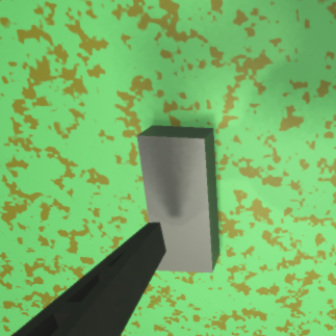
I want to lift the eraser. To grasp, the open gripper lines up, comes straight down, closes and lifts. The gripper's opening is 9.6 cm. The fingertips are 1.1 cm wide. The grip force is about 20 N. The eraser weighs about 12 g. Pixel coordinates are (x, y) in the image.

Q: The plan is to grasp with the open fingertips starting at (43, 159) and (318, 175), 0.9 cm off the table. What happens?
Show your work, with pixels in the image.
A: Way in: clear.
The fingers overlap it by 0.3 cm from their tips.
Width at the pads: 2.1 cm
Once gripped, the pads press on it head-on.
Weight: about 12 g
Center of mass: (183, 201), 1.6 cm horizontally from the middle of where it's gripped
The pads can hold that.
Answer: It's held firmly, and lifts cleanly.
